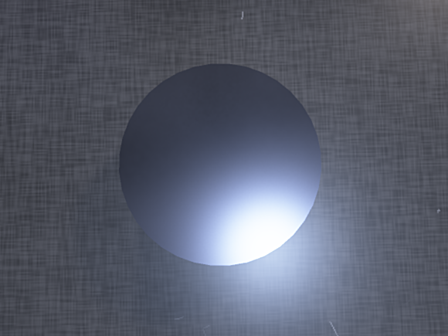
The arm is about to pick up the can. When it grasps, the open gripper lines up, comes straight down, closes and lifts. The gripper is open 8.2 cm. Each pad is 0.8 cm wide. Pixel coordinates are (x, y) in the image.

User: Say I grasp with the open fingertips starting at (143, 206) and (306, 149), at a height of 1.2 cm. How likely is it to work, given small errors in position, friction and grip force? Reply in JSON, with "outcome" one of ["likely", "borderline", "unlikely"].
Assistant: {"outcome": "unlikely"}
